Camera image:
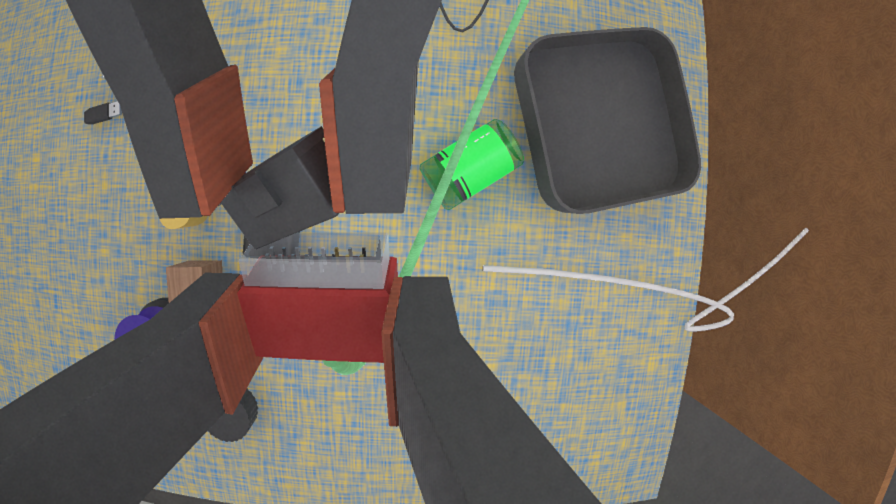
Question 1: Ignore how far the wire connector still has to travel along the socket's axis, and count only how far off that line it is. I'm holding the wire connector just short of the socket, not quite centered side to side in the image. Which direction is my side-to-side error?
Leftward.
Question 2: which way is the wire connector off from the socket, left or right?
left
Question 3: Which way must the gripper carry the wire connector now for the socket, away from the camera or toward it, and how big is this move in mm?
Away from the camera, 4 mm.
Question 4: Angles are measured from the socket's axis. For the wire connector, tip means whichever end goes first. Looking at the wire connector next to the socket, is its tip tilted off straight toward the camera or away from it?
Its tip is tilted off toward the camera.
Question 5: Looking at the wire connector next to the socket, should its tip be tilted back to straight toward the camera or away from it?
Its tip should be tilted back away from the camera.
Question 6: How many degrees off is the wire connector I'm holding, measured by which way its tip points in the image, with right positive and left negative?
27°
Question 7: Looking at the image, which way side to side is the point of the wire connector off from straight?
Right
